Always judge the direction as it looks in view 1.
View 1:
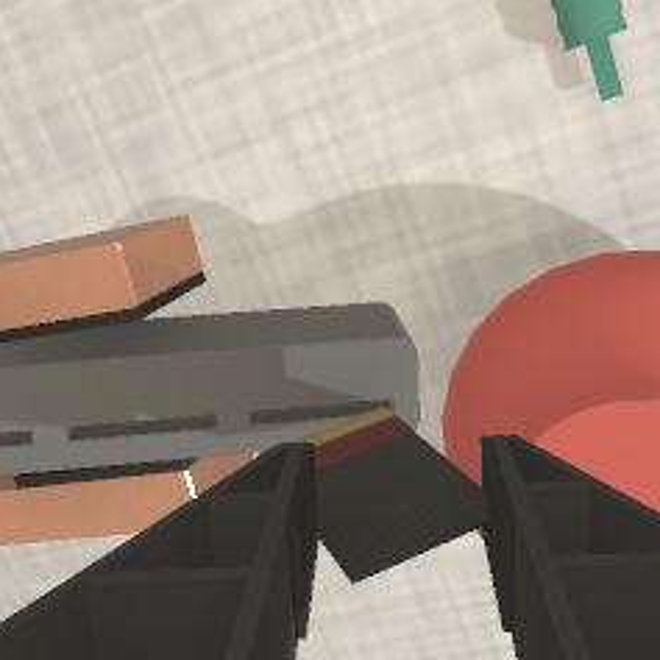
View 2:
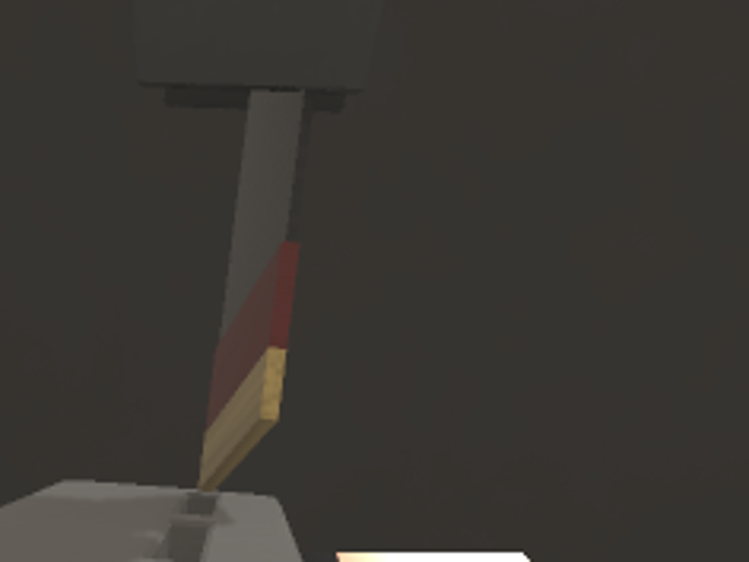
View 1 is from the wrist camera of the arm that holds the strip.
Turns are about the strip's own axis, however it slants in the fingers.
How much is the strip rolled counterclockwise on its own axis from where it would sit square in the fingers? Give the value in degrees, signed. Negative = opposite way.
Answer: 10
